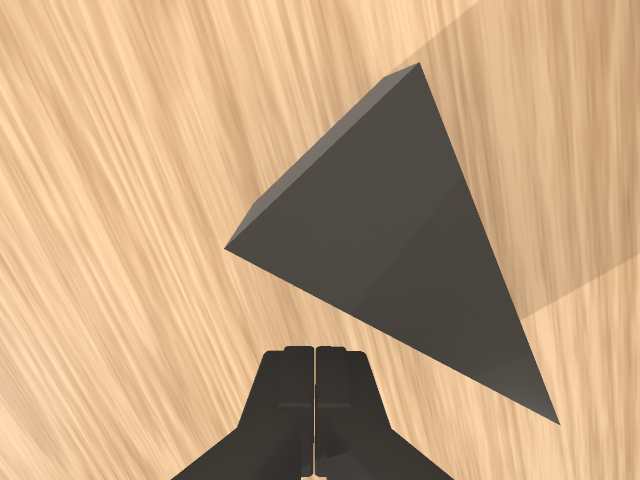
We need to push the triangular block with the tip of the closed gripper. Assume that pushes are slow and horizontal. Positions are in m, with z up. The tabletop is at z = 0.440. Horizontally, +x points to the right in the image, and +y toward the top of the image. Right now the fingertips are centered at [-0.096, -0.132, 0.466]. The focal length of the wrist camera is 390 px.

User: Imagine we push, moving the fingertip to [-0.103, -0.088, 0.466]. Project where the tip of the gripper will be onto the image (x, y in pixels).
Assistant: [278, 195]

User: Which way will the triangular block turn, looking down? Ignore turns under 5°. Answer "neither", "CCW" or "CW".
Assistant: CW

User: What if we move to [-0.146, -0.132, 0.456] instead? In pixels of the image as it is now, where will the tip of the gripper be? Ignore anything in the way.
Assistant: [119, 353]
